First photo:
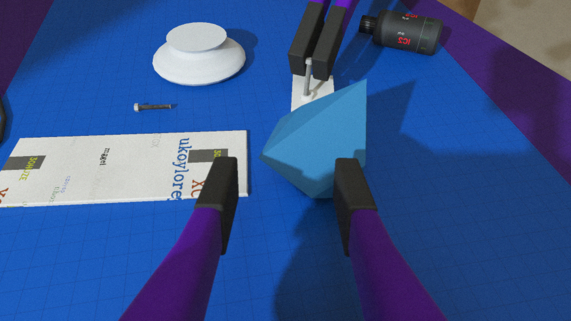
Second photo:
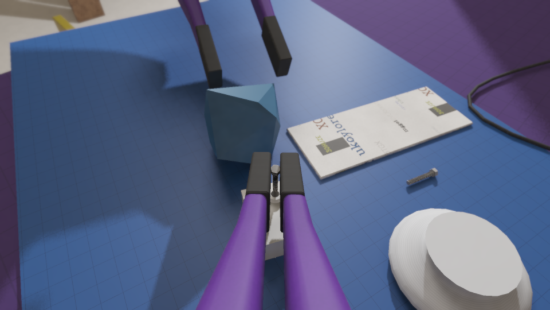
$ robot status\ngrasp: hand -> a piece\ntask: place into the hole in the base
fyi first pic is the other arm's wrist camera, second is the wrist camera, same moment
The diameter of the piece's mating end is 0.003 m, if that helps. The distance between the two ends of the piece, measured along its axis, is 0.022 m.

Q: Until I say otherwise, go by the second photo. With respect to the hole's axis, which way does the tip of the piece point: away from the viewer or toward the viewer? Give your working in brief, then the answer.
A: If it were straight, the piece would be seen about 37° from end-on
It's seen about 26° from end-on
Its back end leans 37 - 26 = 11° toward the viewer, so its tip points away from the viewer
Answer: away

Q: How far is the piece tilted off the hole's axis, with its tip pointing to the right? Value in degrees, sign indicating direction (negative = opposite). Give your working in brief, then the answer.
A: Tip at [275, 189]
20 mm back along its center line: [275, 170]
If it were straight, that would be at [275, 164]
The difference has a component of 0.0 px to the left
At about 2.08 px/mm, that's 0.0 / 2.08 = 0.0 mm
Its back end leans asin(0.0 / 20) = 0° that way
Answer: 0

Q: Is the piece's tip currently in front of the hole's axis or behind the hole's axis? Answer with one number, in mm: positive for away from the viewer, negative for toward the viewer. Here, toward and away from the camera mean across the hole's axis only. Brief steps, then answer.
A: The second photo: tip at [275, 189], hole at [275, 193]
The first photo: tip at [305, 95], hole at [307, 93]
Let g be the gap along the axis, d the offset away from the second photo's camera, and s the offset to the right in the second photo
s ≈ 0.1 mm
In the second photo it looks 2.3 mm out along the axis: 0.59 g + 0.81 d = 2.3
In the first photo it looks -1.1 mm out along the axis: 0.82 g - 0.55 d + 0.15 s = -1.1
Solving: g = 0.4 mm, d = 2.6 mm
Answer: 2.6
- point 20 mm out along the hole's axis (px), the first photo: [309, 62]
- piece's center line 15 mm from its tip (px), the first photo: [308, 70]
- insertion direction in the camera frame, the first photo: [-0.02, 0.71, 0.71]
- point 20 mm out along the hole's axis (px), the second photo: [275, 169]
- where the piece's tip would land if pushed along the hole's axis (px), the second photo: [275, 189]
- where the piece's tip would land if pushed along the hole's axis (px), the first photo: [305, 95]

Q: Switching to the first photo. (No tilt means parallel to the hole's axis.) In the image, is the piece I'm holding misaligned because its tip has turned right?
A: No

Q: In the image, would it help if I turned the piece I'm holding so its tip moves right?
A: Yes

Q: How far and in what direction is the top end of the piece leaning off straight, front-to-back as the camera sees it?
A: 10° away from the camera

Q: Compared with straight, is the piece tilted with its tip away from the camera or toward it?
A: It's tilted with its tip toward the camera.

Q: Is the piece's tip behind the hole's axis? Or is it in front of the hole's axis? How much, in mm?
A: 2.4 mm in front

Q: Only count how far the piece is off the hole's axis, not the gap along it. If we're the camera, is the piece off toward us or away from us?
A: toward us
